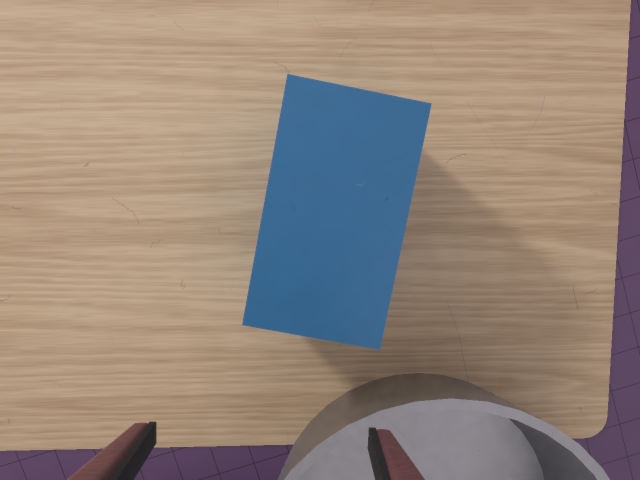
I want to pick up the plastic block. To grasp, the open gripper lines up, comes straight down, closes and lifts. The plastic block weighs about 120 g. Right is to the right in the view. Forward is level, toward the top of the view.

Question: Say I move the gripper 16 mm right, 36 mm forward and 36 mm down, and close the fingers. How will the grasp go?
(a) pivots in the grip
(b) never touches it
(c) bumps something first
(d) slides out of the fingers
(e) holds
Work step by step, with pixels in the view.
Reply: Open fingertips: [233, 278] and [399, 285]
Their height above the table: 18 mm
Way in: clear.
The fingers overlap it by 28 mm from their tips.
Width at the pads: 42 mm
Once gripped, the pads press on it about 10° from head-on.
Weight: about 120 g
Center of mass: [331, 213], 25 mm horizontally from the middle of where it's gripped
The pads can hold that.
Answer: e

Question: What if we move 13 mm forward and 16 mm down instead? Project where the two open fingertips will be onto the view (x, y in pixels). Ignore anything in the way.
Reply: [173, 363] and [361, 369]
